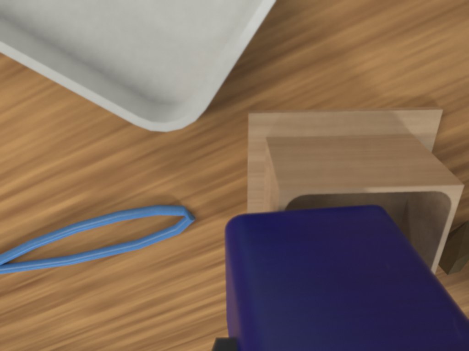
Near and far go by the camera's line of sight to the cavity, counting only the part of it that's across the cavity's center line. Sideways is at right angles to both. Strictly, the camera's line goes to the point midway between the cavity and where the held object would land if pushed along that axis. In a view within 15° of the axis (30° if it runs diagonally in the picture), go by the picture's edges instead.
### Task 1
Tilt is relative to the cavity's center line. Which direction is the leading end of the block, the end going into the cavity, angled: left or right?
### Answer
left
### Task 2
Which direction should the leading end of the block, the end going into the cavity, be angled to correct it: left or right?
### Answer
right
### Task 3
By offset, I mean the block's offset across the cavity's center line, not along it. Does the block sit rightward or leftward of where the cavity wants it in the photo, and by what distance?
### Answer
Leftward, 15.4 mm
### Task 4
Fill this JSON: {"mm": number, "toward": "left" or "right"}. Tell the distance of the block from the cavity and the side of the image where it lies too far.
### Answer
{"mm": 15.4, "toward": "left"}
